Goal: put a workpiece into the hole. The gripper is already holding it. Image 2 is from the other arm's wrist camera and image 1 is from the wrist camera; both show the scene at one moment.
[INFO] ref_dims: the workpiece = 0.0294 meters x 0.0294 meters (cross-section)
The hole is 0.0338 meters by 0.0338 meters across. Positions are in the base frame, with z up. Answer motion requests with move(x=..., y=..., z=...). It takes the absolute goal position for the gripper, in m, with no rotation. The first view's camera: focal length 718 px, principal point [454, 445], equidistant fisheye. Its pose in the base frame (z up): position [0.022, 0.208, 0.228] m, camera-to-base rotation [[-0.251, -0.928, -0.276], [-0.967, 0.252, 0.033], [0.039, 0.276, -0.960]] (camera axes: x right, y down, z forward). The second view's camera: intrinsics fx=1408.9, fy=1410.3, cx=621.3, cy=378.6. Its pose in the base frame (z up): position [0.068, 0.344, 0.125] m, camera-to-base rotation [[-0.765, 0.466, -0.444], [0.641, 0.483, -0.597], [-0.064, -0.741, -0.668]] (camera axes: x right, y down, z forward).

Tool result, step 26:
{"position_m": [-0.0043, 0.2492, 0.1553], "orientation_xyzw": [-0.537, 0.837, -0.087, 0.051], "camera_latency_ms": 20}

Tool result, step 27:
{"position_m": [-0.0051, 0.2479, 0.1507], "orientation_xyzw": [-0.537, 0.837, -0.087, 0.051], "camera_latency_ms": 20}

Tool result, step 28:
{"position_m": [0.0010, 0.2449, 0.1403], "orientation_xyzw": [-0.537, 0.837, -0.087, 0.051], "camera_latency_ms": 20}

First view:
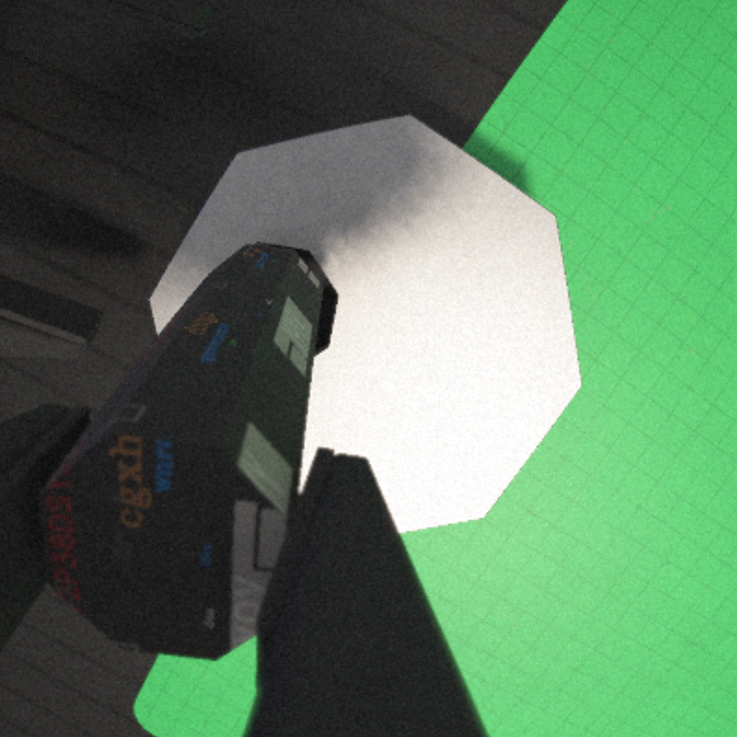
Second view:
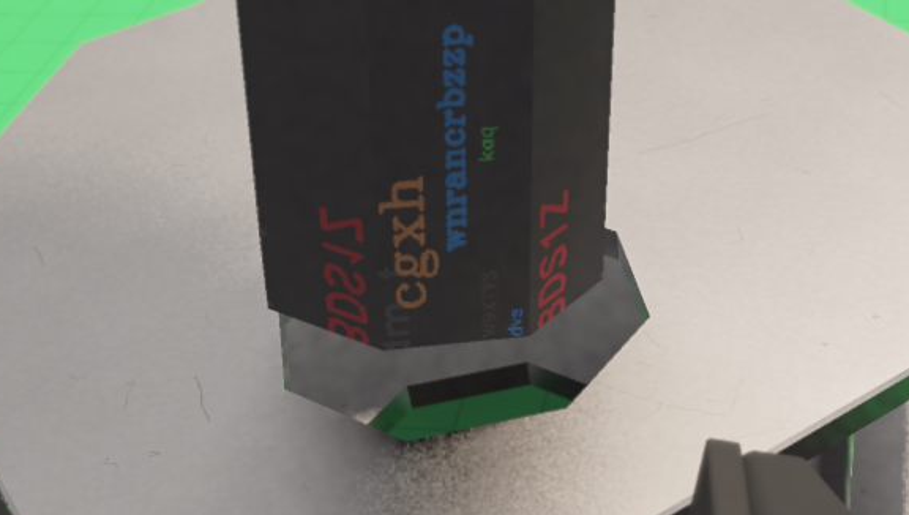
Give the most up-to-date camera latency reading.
20 ms
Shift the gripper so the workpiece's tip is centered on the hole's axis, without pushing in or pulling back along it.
move(x=-0.0013, y=0.2447, z=0.1403)
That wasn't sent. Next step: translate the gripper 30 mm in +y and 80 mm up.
move(x=0.0010, y=0.2749, z=0.2203)
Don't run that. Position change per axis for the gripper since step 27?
[0.0061, -0.0030, -0.0104]
